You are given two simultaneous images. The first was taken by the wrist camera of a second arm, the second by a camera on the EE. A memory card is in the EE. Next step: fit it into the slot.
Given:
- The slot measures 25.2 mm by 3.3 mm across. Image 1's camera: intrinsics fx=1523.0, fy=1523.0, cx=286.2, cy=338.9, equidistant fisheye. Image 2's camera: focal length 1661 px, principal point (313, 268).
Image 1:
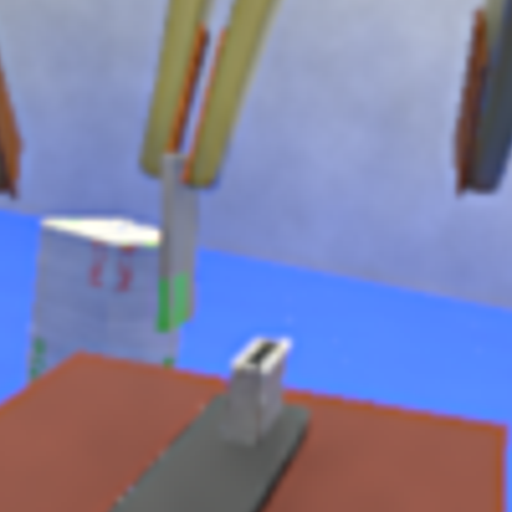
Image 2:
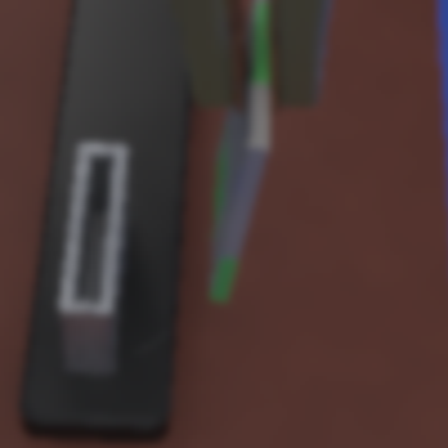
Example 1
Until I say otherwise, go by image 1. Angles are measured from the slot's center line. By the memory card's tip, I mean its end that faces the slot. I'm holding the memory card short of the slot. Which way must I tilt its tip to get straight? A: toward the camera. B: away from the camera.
B
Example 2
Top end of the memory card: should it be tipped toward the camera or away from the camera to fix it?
toward
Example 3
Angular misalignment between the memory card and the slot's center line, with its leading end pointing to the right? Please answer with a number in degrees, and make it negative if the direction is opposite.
6
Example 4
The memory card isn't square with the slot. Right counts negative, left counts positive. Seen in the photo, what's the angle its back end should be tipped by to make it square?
-6°
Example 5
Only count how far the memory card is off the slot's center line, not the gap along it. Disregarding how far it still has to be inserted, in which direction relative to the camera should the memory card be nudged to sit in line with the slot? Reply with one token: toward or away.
toward
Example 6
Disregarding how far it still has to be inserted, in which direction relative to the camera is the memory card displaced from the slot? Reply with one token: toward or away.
away
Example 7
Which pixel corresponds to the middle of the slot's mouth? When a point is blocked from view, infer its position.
(262, 352)
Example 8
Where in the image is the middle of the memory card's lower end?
(177, 326)
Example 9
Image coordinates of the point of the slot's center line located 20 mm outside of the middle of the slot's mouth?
(276, 246)
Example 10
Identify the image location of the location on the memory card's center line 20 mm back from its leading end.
(180, 218)
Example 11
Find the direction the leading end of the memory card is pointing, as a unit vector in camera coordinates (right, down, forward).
[-0.04, 0.99, 0.13]
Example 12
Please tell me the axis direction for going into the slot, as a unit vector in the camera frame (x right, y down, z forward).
[-0.14, 0.97, 0.20]
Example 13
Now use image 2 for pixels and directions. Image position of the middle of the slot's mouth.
(95, 225)
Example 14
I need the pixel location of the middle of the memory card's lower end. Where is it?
(222, 225)
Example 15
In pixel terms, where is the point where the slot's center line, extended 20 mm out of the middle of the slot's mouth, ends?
(91, 122)
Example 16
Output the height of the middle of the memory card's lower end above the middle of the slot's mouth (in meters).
0.0022
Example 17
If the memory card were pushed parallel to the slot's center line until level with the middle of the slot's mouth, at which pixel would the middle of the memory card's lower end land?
(221, 235)
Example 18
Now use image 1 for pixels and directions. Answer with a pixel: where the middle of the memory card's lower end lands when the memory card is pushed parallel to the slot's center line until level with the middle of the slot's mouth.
(175, 337)
